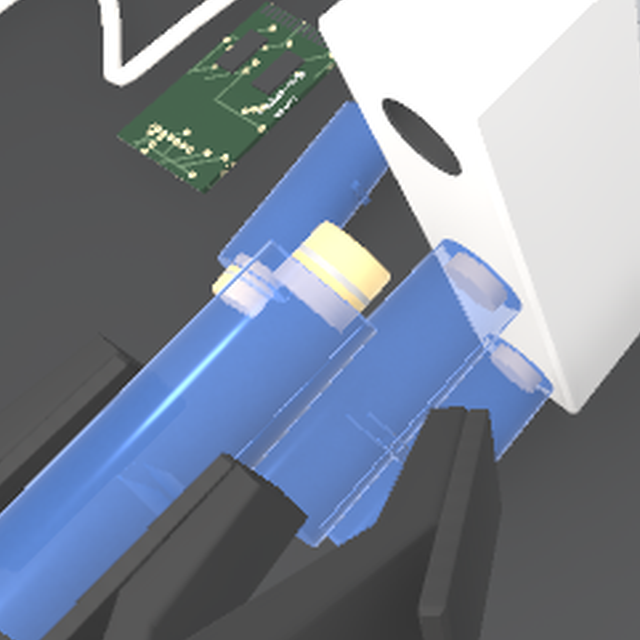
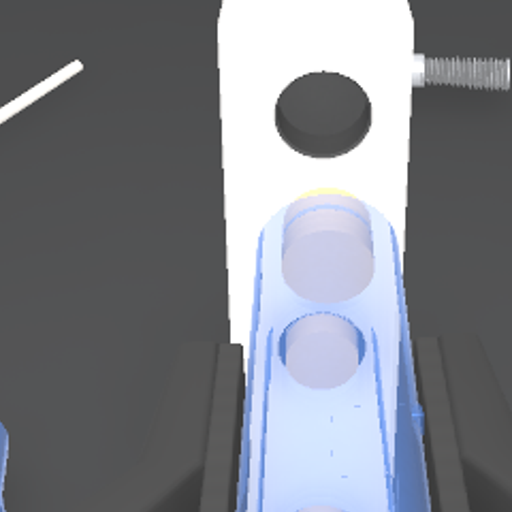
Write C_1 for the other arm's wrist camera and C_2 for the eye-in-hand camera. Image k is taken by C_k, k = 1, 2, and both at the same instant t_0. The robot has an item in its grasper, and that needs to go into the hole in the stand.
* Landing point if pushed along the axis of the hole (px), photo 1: (436,170)
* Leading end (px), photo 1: (358,249)
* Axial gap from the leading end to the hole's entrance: 14.7 mm
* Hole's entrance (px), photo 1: (421,138)
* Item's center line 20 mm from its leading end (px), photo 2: (329,331)
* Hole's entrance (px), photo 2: (323,115)
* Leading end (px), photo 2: (326,221)
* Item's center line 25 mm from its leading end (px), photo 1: (211,405)
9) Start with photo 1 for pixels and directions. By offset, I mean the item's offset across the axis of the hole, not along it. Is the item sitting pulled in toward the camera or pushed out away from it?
Pushed out away from the camera, 6.4 mm.
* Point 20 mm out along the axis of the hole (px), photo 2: (326,191)
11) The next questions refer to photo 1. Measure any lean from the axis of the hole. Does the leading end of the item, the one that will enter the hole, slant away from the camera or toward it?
toward
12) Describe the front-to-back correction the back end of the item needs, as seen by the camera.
Leaning toward the camera
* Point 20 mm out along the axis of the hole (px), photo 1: (305,250)
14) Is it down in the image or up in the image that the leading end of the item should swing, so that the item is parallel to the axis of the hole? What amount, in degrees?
2.0° down
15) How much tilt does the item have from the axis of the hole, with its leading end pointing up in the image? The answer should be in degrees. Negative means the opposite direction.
+2.0
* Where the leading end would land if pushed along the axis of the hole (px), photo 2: (324,164)
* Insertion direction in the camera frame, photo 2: [-0.01, -0.41, 0.91]
